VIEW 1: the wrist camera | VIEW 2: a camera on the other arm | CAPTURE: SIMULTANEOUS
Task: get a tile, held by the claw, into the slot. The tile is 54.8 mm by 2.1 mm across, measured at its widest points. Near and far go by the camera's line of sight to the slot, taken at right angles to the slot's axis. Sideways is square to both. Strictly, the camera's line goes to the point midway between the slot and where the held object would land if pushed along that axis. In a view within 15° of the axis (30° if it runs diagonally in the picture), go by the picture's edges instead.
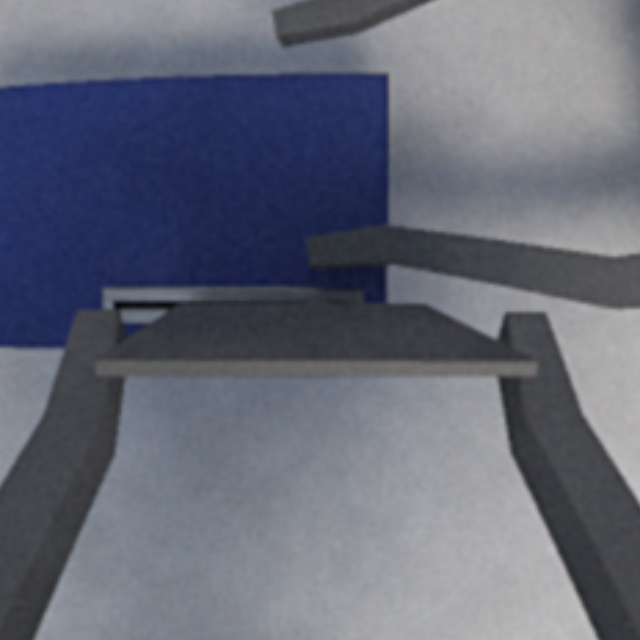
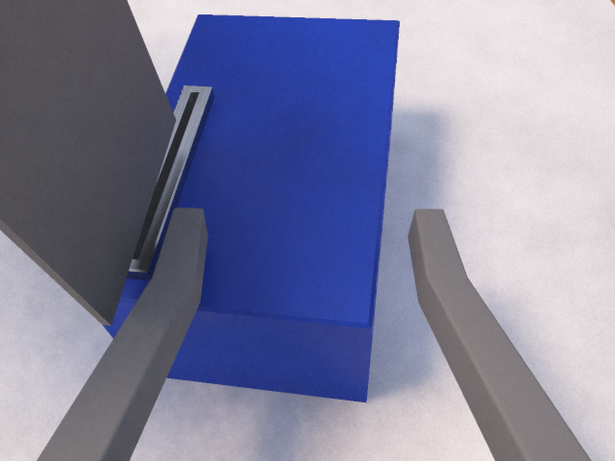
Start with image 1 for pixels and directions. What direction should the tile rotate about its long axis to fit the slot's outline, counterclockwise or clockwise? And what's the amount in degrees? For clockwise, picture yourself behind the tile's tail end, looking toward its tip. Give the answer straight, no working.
0 deg
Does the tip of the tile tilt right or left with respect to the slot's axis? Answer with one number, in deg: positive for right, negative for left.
-6
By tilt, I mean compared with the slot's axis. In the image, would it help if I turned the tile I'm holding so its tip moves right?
Yes
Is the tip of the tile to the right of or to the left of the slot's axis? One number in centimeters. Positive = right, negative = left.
1.73
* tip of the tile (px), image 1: (303, 307)
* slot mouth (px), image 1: (229, 305)
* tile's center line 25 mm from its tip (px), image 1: (305, 317)
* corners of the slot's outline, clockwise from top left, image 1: (113, 300), (349, 301), (349, 312), (113, 310)
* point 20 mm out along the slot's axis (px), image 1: (213, 313)
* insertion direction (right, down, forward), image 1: [0.08, -0.14, 0.99]
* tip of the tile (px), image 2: (143, 213)
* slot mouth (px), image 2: (167, 167)
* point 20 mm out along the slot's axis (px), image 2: (143, 106)
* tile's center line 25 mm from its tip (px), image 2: (100, 144)
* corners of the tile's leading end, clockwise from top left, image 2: (168, 121), (176, 121), (112, 324), (102, 323)
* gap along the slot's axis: 0.37 cm
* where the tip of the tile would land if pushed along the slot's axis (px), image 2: (147, 222)
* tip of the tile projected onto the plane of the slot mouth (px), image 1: (304, 305)
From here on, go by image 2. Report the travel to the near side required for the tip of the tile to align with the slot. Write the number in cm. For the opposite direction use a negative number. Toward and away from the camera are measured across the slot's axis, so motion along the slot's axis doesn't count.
-1.44
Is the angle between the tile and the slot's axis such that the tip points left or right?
right
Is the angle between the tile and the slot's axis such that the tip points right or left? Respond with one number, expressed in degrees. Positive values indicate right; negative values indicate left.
3
